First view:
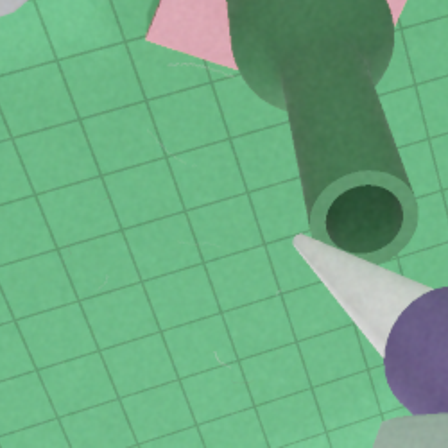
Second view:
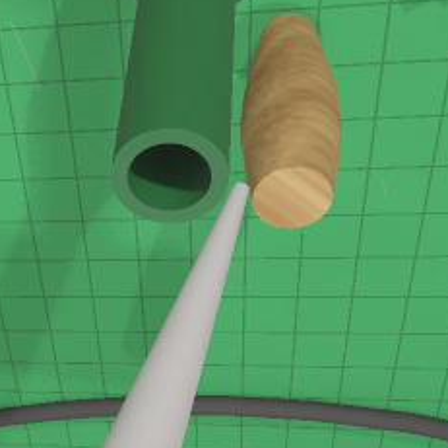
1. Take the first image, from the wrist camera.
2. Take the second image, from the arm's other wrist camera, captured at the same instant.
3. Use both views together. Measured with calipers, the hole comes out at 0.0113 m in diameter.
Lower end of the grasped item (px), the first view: (300, 241)
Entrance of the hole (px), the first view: (364, 219)
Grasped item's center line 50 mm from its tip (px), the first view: (437, 345)
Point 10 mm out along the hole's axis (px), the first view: (374, 255)
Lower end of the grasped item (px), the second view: (241, 187)
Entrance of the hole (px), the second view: (169, 177)
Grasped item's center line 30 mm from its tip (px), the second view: (168, 378)
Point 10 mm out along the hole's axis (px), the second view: (164, 226)
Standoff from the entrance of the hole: 1.7 mm
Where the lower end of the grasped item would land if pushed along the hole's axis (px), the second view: (241, 179)
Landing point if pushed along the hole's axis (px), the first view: (299, 235)
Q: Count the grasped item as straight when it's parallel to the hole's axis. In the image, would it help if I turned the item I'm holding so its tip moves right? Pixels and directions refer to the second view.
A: No
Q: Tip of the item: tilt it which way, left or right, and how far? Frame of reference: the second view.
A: 15° to the left
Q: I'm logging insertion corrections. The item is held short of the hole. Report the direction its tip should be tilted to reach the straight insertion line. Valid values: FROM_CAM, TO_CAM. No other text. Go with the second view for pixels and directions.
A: FROM_CAM
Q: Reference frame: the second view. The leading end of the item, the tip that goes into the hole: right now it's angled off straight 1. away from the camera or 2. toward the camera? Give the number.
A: 2
